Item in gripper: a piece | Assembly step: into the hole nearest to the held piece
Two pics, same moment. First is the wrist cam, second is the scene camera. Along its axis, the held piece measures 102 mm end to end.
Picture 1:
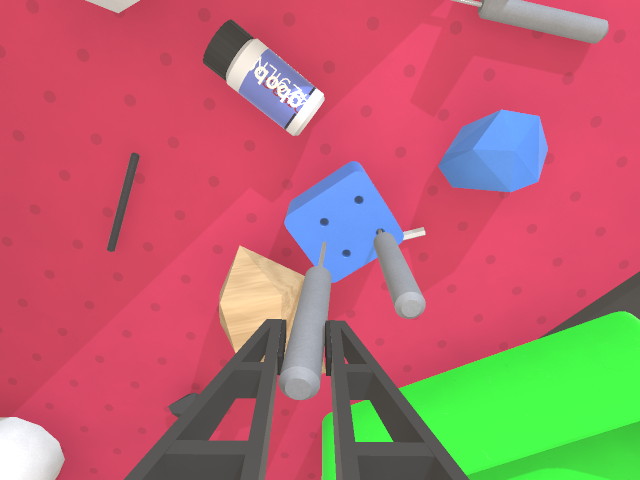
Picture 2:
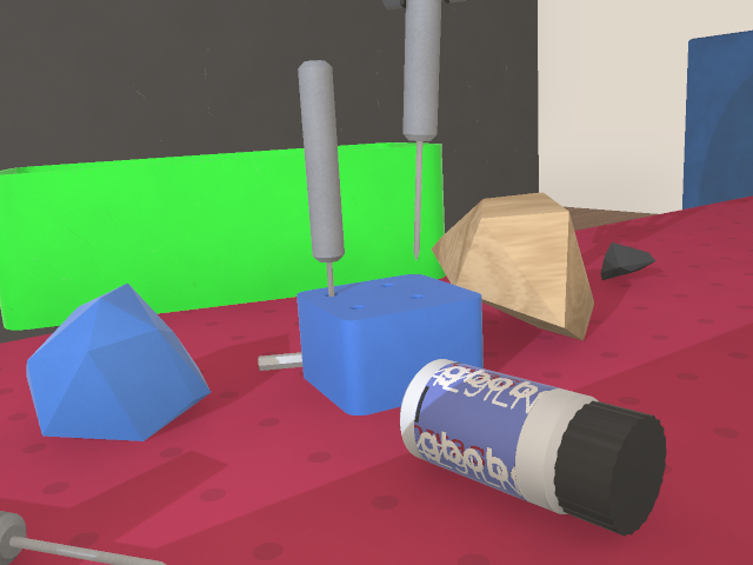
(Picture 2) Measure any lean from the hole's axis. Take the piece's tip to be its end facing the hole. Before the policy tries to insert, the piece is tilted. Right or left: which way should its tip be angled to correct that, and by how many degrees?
Right, 4 degrees
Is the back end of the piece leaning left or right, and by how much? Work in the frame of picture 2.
Right, 4°
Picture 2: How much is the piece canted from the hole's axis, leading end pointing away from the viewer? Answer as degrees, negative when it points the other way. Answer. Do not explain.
0
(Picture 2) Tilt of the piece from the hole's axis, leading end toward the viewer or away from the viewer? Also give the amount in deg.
0°
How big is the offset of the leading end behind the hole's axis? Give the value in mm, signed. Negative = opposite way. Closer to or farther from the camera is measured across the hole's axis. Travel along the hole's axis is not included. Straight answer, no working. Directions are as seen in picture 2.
6.4
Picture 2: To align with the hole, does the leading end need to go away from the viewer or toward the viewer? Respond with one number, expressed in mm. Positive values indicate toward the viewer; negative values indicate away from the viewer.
6.4
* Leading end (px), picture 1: [324, 241]
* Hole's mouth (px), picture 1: [324, 222]
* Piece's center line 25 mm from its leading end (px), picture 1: [321, 262]
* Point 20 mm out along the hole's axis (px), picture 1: [324, 236]
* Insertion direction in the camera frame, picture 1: [-0.01, -0.35, 0.94]
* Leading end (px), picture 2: [416, 260]
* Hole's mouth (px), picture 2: [417, 296]
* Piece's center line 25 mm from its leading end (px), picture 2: [418, 184]
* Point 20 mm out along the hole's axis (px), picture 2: [414, 235]
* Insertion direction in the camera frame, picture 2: [0.06, 0.97, 0.22]
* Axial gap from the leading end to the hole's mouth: 10.6 mm
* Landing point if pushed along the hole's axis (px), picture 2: [417, 292]
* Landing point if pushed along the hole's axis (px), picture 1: [324, 234]
